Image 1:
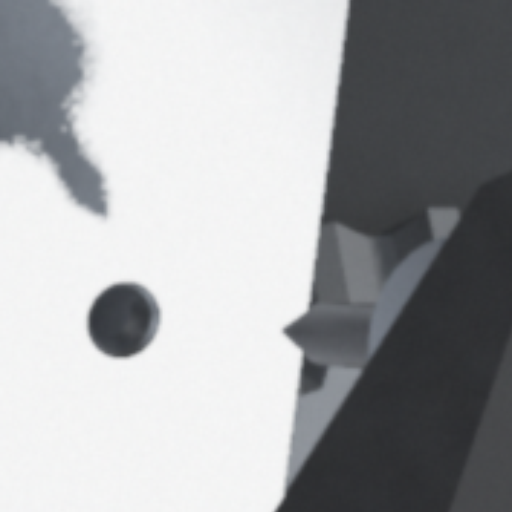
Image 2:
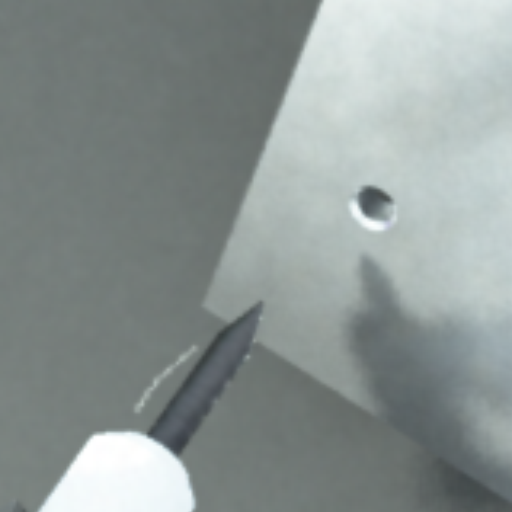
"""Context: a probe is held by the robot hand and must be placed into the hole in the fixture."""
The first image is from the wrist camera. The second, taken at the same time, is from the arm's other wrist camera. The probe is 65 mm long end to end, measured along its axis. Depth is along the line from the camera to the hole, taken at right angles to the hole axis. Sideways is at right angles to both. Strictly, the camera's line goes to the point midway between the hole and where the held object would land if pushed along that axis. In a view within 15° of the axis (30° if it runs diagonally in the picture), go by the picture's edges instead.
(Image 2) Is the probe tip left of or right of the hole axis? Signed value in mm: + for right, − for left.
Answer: -2.9

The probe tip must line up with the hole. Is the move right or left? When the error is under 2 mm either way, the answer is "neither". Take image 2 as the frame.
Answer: Right

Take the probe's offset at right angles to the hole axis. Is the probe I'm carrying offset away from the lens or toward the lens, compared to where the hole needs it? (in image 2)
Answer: It's offset away from the lens.

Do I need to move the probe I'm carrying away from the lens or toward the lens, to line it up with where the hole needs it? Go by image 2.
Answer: I need to move it toward the lens.

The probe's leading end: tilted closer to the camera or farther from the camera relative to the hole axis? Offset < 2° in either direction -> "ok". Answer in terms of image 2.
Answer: Closer
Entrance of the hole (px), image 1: (123, 320)
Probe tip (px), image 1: (284, 330)
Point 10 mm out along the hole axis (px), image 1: (189, 355)
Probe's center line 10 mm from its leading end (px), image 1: (362, 336)
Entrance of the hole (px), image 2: (373, 208)
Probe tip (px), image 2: (262, 303)
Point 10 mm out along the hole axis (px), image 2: (326, 269)
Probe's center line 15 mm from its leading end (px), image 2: (181, 419)
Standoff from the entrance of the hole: 15.2 mm
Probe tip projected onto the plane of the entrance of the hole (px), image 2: (335, 209)
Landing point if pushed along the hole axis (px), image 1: (178, 279)
